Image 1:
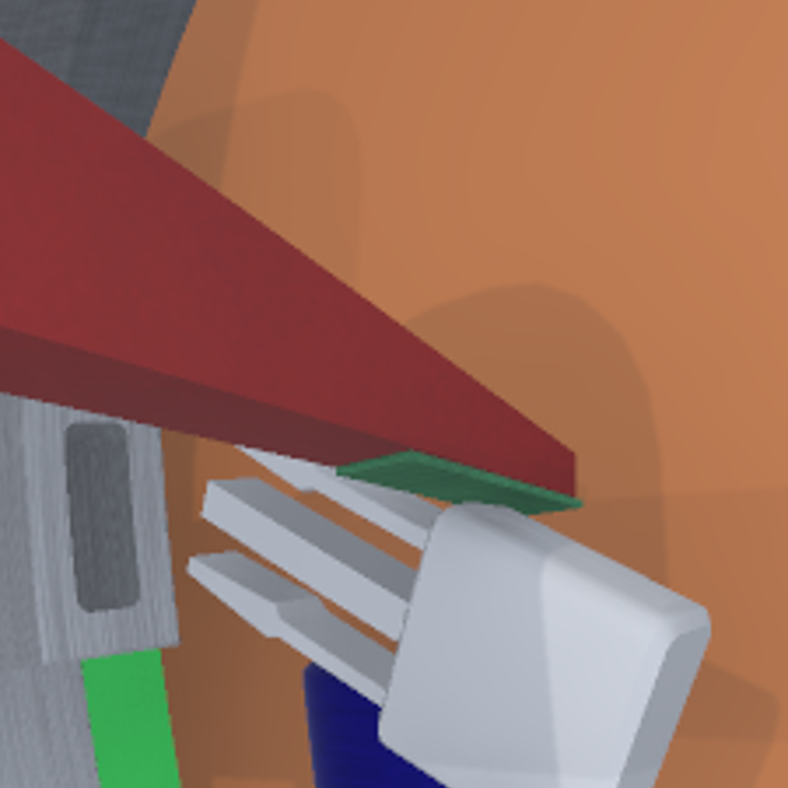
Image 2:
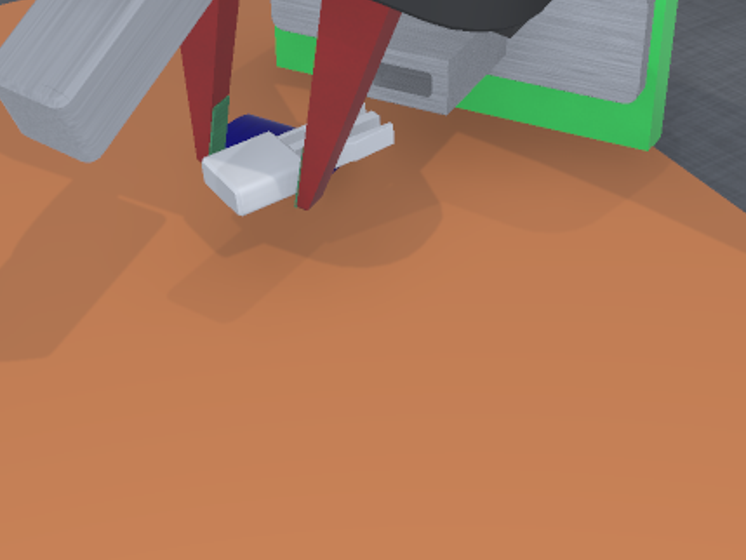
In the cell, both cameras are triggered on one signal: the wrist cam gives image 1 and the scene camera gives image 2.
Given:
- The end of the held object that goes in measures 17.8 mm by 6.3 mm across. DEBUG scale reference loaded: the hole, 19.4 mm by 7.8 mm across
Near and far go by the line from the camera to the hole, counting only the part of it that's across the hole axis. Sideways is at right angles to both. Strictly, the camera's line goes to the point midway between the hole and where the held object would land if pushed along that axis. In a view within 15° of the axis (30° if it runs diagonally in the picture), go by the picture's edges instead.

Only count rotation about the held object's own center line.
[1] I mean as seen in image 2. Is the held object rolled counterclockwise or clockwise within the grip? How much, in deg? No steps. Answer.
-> counterclockwise, 14 degrees
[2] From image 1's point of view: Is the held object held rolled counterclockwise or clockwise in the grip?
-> counterclockwise
